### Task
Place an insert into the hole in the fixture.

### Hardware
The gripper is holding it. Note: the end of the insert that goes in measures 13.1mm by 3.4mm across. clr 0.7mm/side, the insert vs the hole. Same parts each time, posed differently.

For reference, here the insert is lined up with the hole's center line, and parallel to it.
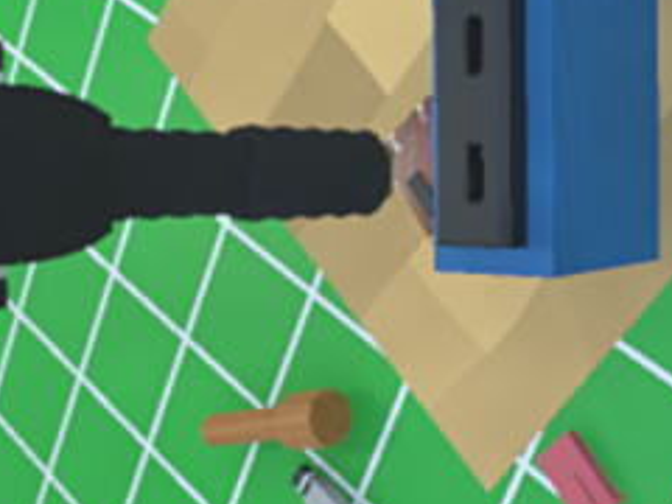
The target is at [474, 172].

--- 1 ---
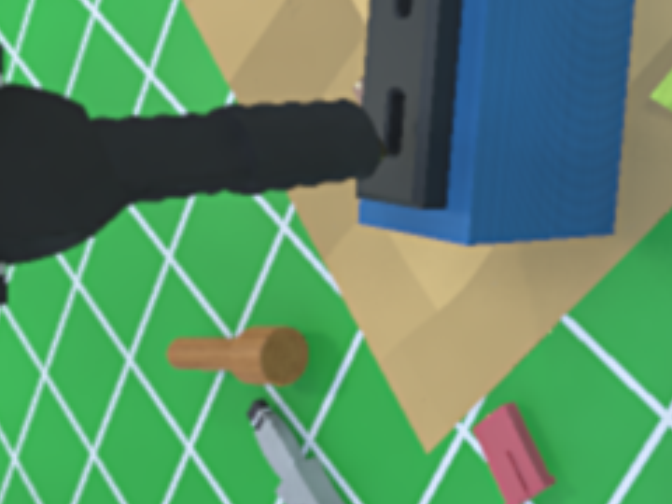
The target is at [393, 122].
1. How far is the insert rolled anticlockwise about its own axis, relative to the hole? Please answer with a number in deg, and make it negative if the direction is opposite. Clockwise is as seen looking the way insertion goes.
36
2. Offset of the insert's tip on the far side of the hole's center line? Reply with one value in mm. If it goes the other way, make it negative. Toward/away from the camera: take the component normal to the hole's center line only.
-0.5
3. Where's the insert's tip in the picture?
[374, 137]
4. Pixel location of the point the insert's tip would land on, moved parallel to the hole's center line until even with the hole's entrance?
[394, 138]
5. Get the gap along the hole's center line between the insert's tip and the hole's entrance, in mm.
5.9

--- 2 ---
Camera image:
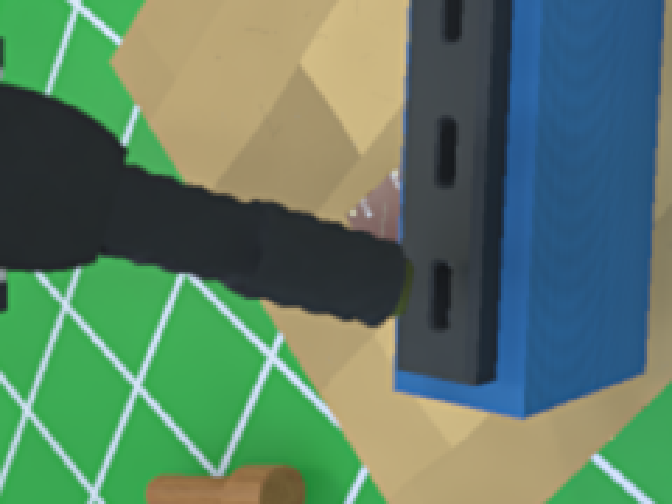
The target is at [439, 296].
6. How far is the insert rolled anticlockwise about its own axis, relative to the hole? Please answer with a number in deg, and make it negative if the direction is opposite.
4
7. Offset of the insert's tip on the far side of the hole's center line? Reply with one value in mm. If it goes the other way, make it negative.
2.0
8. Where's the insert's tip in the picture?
[406, 289]
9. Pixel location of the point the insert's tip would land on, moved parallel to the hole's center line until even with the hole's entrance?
[431, 286]
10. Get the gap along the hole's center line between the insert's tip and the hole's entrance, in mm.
7.8

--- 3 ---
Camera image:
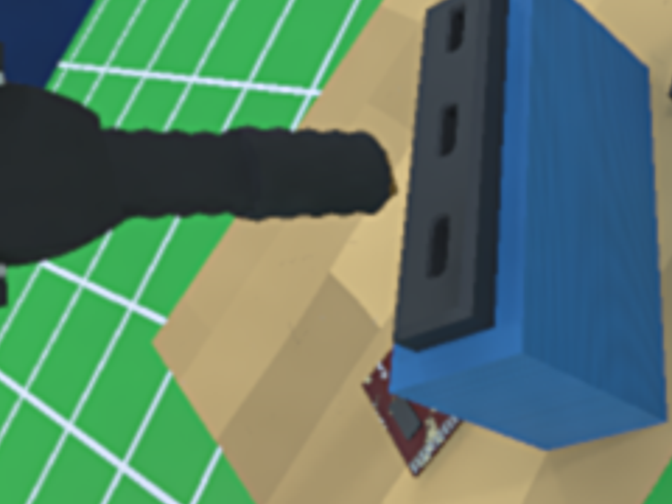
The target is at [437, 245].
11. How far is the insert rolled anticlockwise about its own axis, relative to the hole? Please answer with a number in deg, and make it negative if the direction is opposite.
2
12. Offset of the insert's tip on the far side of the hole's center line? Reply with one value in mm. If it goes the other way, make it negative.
11.7
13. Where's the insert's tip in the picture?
[388, 172]
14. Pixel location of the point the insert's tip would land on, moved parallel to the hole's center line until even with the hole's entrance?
[429, 196]
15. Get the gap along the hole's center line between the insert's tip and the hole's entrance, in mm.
12.6

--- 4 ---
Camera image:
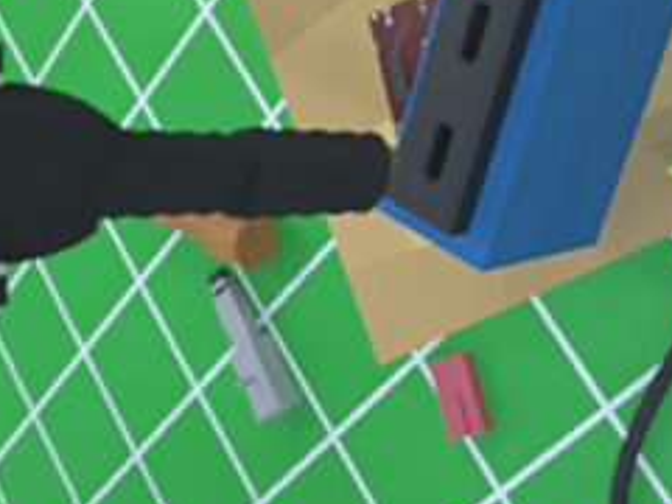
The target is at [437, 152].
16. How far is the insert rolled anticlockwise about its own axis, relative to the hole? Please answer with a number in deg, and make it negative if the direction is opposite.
-3
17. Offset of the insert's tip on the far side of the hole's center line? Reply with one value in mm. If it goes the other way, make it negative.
-7.7
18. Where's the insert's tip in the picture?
[388, 172]
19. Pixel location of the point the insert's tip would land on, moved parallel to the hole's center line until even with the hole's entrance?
[463, 166]
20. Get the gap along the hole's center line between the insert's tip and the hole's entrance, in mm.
25.9

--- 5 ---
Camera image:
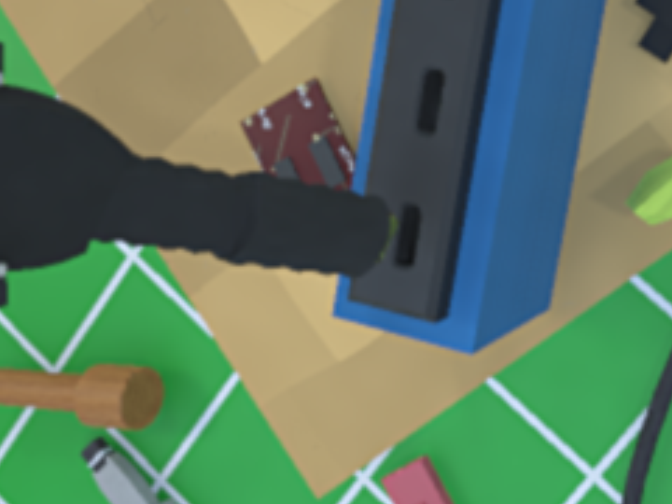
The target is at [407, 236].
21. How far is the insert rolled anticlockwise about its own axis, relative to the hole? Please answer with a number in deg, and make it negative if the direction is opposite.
-15
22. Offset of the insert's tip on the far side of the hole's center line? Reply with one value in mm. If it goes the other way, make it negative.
-0.2
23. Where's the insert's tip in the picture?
[385, 240]
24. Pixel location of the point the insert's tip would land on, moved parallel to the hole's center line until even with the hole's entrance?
[407, 234]
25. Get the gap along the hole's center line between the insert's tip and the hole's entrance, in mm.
10.2

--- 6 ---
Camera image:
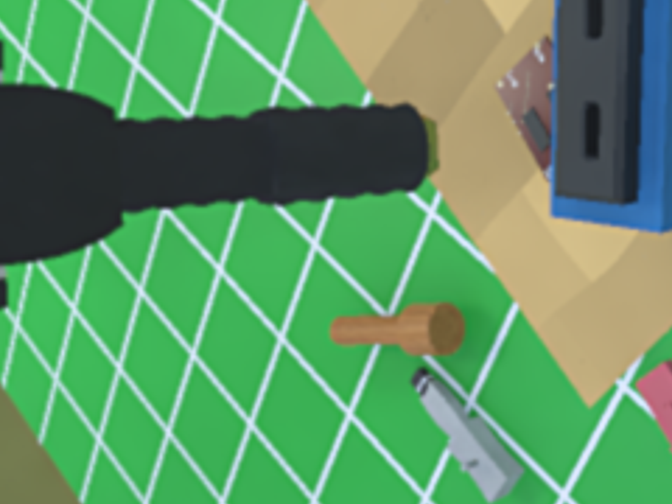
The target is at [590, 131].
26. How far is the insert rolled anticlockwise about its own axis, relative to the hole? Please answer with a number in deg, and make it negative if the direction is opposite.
5
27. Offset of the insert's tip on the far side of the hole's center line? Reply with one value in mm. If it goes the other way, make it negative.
-3.2
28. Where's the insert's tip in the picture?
[434, 146]
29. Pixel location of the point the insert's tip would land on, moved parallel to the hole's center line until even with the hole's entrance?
[600, 132]
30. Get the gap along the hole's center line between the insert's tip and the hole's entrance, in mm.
58.8

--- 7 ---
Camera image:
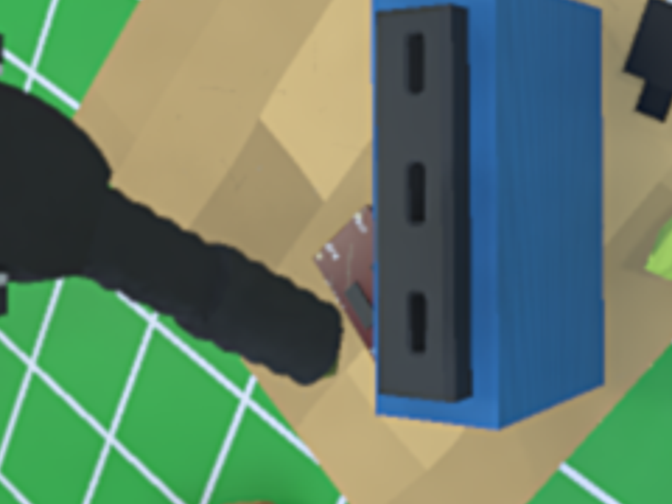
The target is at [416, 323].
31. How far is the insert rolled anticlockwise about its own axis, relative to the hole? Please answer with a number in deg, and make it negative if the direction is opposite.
10
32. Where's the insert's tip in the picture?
[335, 353]
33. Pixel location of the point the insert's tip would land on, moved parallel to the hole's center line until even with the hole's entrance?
[417, 333]
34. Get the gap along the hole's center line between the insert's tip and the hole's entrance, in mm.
27.9
